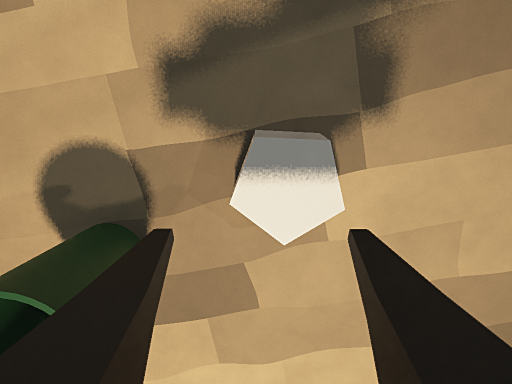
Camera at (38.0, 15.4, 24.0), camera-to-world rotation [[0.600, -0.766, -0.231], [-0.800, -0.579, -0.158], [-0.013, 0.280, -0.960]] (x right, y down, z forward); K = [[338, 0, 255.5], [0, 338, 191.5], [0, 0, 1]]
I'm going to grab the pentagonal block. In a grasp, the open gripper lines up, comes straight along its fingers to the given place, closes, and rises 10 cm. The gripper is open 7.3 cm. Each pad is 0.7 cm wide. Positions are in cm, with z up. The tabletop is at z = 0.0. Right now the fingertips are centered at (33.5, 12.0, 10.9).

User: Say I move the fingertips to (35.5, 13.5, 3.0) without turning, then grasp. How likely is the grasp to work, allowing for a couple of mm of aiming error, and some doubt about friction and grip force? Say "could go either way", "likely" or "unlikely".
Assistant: unlikely
